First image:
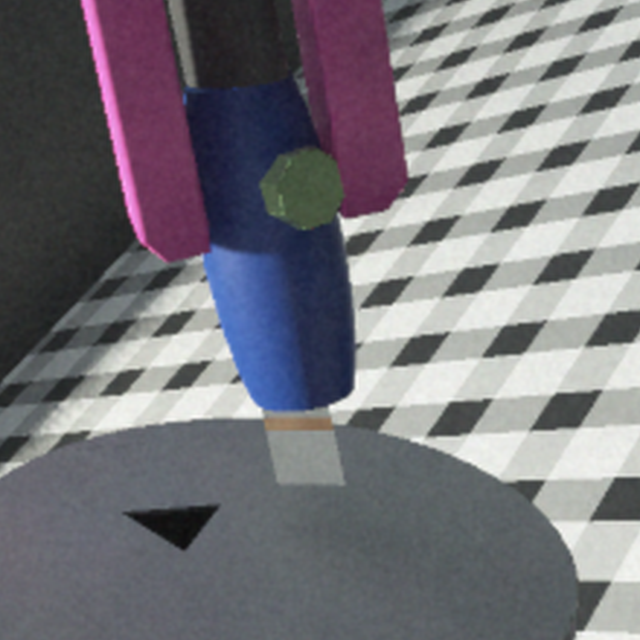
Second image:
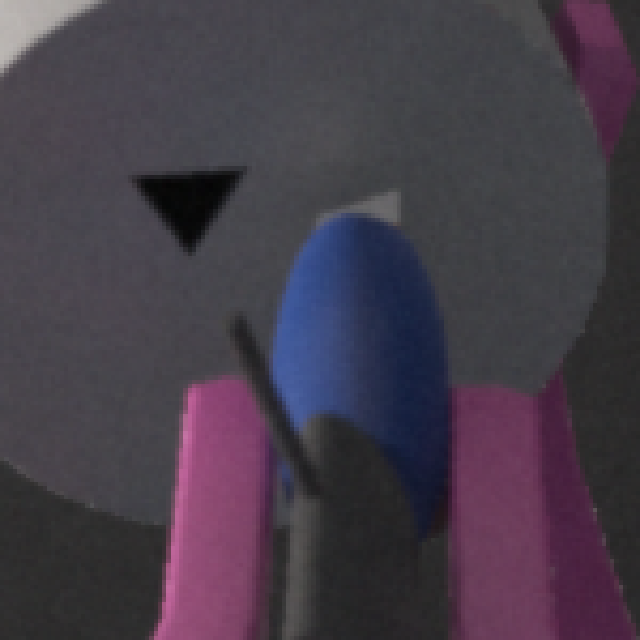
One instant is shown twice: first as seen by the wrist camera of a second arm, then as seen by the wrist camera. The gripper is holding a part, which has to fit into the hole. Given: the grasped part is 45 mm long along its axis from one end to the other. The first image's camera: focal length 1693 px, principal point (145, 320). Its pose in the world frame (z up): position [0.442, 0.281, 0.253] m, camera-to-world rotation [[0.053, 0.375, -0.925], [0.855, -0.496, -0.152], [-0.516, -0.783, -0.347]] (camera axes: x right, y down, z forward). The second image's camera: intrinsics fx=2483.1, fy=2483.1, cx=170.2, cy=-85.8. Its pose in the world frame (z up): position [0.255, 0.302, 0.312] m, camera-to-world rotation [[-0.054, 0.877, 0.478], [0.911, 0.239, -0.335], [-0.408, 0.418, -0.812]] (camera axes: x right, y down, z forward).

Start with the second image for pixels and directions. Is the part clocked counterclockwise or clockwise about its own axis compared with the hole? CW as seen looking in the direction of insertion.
Counterclockwise
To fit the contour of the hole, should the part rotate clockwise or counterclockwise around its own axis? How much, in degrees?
Clockwise, 22°
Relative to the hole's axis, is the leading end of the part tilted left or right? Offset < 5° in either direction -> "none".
Right
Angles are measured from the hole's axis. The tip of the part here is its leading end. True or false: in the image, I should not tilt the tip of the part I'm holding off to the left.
False
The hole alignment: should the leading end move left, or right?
Left
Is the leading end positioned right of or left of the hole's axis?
Right
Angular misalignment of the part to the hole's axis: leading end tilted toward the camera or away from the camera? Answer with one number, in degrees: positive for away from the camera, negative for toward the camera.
10
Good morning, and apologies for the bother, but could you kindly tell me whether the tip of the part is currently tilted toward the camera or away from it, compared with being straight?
Away
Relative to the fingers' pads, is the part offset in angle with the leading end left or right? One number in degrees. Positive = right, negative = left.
0
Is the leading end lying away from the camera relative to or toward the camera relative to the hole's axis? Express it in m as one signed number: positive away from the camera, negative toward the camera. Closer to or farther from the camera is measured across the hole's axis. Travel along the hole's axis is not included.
0.0024
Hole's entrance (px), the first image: (175, 522)
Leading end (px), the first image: (320, 476)
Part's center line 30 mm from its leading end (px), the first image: (229, 47)
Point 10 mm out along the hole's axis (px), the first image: (174, 390)
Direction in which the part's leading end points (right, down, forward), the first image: [0.22, 0.94, 0.26]
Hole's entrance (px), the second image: (189, 200)
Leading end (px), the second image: (366, 223)
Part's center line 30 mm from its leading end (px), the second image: (357, 528)
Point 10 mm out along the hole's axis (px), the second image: (209, 306)
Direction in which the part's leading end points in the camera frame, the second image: [0.09, -0.36, 0.93]
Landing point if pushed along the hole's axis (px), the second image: (358, 193)
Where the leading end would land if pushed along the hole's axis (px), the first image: (319, 514)
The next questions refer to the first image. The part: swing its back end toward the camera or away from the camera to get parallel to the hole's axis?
Toward
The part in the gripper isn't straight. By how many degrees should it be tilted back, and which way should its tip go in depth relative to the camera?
6°, tip away from the camera
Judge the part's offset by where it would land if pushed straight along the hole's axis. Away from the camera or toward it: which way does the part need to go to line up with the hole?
toward
